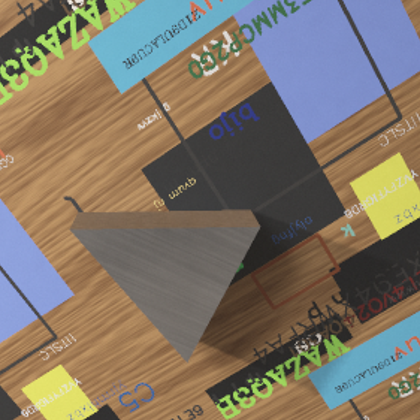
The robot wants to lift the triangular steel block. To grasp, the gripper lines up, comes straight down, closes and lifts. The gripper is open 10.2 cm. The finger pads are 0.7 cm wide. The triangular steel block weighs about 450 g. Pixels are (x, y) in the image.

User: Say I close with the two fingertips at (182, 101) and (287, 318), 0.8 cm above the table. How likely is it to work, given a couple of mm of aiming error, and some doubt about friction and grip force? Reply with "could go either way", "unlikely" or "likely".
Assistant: unlikely
